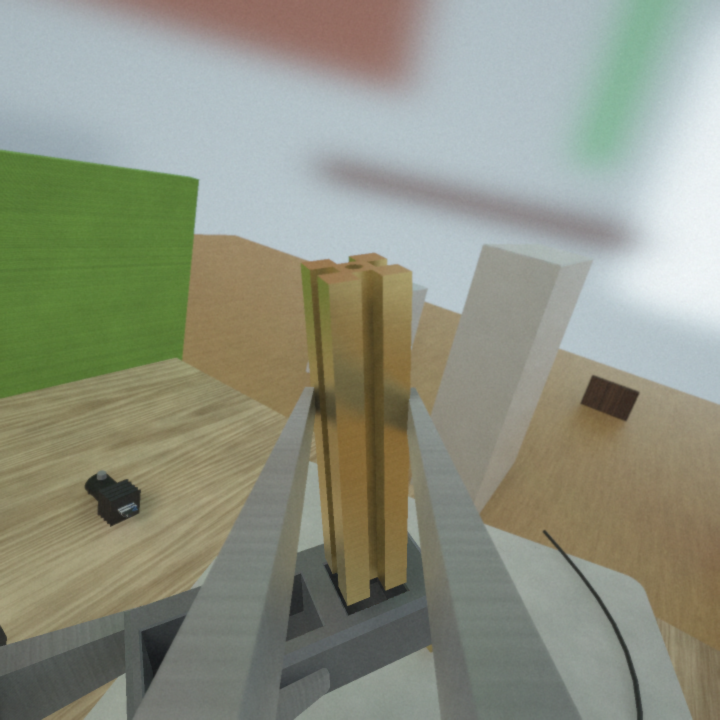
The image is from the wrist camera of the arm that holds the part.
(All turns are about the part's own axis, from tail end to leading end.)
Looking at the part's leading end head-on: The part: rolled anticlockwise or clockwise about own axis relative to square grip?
Clockwise
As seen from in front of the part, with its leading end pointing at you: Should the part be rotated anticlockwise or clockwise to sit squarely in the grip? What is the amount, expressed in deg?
Anticlockwise, 24°
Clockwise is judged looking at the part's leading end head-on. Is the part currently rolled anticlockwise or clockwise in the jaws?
Clockwise
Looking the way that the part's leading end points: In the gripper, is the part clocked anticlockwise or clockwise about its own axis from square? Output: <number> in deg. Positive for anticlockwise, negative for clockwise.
+24
